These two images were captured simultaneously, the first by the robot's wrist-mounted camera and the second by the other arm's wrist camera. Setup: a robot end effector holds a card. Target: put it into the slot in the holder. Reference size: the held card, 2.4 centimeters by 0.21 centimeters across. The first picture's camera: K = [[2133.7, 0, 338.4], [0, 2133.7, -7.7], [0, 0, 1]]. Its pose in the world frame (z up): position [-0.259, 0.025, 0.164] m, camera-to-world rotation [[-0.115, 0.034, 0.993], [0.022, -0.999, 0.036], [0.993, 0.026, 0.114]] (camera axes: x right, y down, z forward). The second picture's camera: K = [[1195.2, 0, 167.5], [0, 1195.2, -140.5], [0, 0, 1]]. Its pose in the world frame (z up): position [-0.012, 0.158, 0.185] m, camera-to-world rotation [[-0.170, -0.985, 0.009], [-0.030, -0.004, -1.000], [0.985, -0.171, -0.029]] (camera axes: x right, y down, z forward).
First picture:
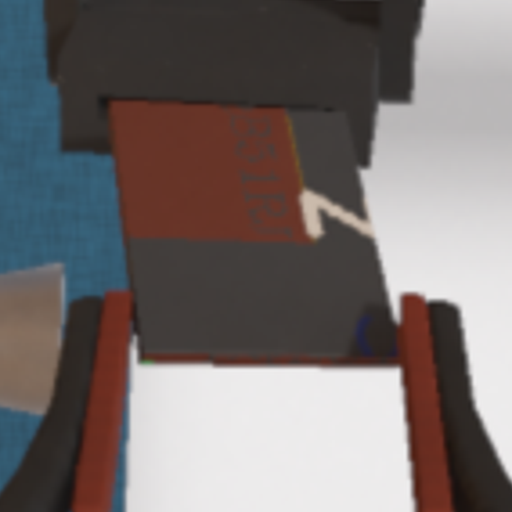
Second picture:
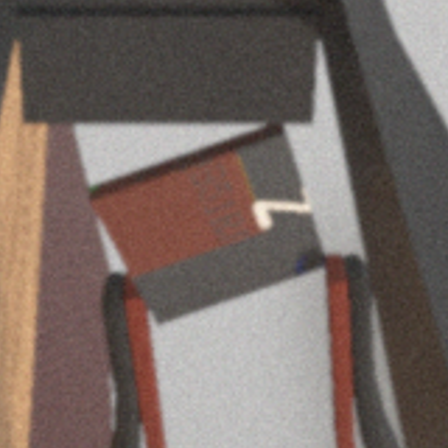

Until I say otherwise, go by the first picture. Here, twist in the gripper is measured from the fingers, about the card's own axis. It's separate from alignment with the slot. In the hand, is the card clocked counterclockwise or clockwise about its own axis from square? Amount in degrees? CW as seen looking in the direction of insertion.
11 degrees clockwise
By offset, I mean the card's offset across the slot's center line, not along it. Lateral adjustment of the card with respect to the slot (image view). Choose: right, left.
Left
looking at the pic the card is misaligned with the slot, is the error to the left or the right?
to the right
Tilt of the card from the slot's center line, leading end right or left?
left
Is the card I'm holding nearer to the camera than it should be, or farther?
It's nearer than it should be.
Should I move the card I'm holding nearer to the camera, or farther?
I should move it farther.
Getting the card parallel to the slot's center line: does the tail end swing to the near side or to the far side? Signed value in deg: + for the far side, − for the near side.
-16
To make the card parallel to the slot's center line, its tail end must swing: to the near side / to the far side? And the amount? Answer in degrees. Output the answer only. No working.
16 degrees to the near side
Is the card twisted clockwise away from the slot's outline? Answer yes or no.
Yes
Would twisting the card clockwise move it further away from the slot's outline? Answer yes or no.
Yes
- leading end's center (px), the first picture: (227, 112)
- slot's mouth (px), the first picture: (214, 113)
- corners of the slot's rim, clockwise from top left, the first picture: (96, 95), (333, 108), (333, 132), (96, 119)
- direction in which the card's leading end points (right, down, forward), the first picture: [-0.17, -0.65, 0.74]
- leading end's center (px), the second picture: (186, 159)
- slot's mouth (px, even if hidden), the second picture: (167, 96)
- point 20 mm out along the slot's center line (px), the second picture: (167, 234)
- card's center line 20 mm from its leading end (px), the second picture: (222, 245)
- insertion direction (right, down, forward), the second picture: [0.00, -0.92, -0.39]
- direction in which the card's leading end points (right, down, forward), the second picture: [-0.24, -0.71, -0.66]
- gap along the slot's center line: 6.5 mm
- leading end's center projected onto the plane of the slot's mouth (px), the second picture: (186, 112)
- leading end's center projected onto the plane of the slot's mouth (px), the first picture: (235, 86)
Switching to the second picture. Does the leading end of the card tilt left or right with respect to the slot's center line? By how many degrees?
14 degrees left
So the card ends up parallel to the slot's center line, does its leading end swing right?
yes
